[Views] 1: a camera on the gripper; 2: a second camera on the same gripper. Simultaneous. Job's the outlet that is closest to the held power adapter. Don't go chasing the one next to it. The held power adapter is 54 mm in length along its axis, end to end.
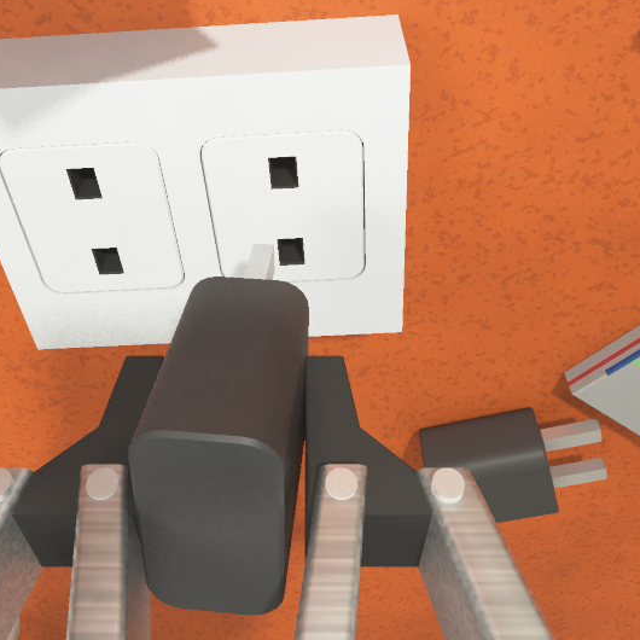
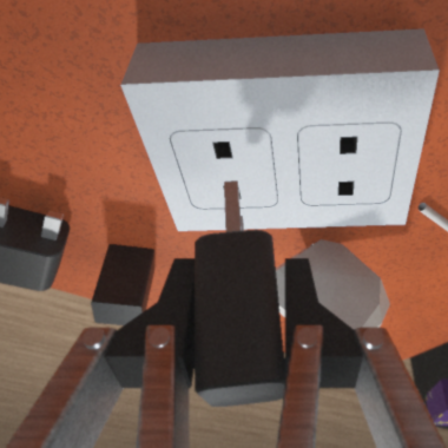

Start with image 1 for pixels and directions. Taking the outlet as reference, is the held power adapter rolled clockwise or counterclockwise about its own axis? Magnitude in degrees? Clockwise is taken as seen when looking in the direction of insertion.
4° clockwise
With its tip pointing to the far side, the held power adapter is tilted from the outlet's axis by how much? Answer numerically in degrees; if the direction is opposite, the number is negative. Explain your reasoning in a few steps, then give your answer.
If it were straight, the held power adapter would be seen about 46° from end-on
It's seen about 37° from end-on
Its back end leans 46 - 37 = 9° to the near side, so its tip points to the far side
Final answer: +9
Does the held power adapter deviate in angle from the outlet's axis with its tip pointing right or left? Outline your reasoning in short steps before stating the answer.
Tip at (265, 302)
50 mm back along its center line: (215, 507)
If it were straight, that would be at (255, 545)
The difference has a component of 39.4 px left
At about 6.83 px/mm, that's 39.4 / 6.83 = 5.8 mm
Its back end leans asin(5.8 / 50) = 7° that way, so its tip points right
Final answer: Right
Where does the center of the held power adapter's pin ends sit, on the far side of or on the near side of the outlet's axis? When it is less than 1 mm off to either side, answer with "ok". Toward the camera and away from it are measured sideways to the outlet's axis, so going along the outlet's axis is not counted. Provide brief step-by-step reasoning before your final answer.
Image 1: tip at (265, 302), outlet at (287, 214)
Image 2: tip at (234, 203), outlet at (227, 172)
Let g be the gap along the axis, d the offset away from image 1's camera, and s the offset to the right in image 1
s ≈ -4.1 mm
In image 1 it looks 17.9 mm out along the axis: 0.63 g + 0.77 d + 0.02 s = 17.9
In image 2 it looks 9.3 mm out along the axis: 0.75 g - 0.66 d + 0.08 s = 9.3
Solving: g = 19.4 mm, d = 7.5 mm
Final answer: Far side
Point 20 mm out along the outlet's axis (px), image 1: (286, 279)
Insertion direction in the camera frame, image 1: [-0.01, -0.63, 0.78]
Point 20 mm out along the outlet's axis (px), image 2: (222, 218)
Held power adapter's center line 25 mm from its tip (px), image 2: (238, 281)
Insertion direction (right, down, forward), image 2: [0.01, -0.73, 0.68]
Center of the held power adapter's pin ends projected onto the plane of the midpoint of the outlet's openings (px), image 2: (239, 158)
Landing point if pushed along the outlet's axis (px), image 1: (267, 239)
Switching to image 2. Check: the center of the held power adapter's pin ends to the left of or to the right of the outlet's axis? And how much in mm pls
3.3 mm right
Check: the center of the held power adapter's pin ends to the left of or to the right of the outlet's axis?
Right
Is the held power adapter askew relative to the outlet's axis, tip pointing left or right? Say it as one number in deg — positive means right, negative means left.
-8
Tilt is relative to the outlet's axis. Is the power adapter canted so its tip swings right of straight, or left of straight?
Left
